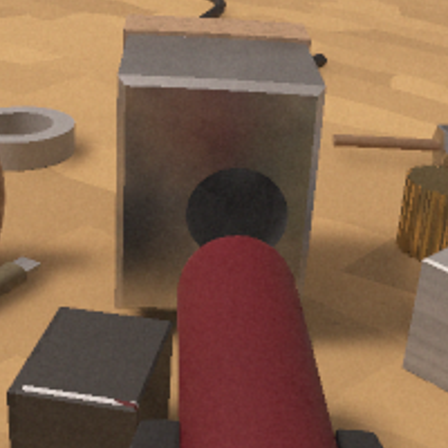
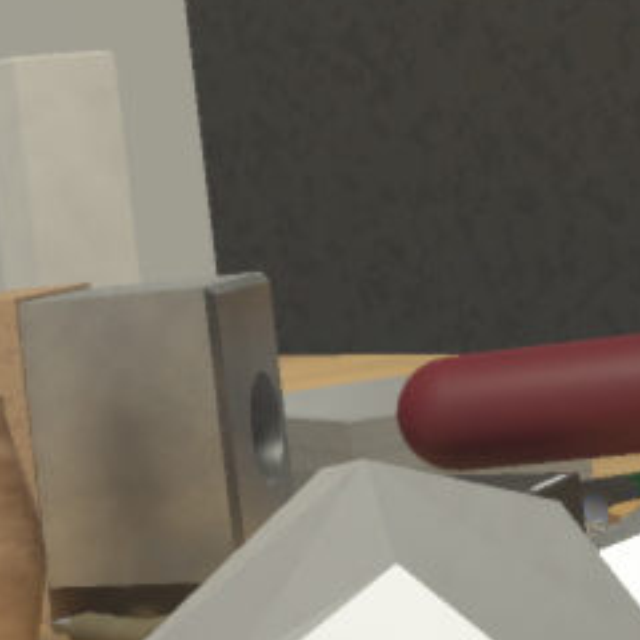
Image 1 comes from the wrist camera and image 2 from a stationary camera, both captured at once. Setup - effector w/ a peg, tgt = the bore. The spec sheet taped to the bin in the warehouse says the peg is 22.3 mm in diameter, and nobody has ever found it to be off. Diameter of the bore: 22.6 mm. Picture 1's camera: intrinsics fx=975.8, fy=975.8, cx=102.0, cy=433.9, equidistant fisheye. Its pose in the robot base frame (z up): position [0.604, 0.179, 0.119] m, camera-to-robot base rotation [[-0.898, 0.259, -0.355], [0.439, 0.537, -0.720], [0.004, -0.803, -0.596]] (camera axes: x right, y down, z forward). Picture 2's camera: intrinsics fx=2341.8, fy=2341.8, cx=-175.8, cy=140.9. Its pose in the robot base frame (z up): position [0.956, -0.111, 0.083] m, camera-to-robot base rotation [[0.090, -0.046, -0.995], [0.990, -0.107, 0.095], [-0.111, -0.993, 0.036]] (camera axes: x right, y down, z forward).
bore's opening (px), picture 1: (237, 215)
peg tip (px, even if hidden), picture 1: (233, 270)
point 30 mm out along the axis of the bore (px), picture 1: (243, 277)
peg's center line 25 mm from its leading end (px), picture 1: (241, 330)
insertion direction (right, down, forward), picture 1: [0.08, -0.59, 0.80]
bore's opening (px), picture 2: (266, 427)
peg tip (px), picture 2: (399, 419)
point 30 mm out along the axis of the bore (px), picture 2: (416, 417)
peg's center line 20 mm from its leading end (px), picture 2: (503, 408)
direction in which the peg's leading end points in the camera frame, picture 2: [-0.90, 0.16, 0.40]
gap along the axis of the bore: 27.0 mm
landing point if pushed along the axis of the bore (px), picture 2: (264, 428)
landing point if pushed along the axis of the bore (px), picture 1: (228, 215)

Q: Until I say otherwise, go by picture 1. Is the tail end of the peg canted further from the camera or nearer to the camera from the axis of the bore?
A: nearer

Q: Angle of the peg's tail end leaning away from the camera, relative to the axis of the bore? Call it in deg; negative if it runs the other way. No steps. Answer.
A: -2

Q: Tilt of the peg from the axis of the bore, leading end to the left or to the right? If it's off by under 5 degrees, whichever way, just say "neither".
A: neither

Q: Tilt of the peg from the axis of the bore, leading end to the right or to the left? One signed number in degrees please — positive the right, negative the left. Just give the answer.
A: -2

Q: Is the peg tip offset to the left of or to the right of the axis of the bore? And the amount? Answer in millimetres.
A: 1.8 mm left
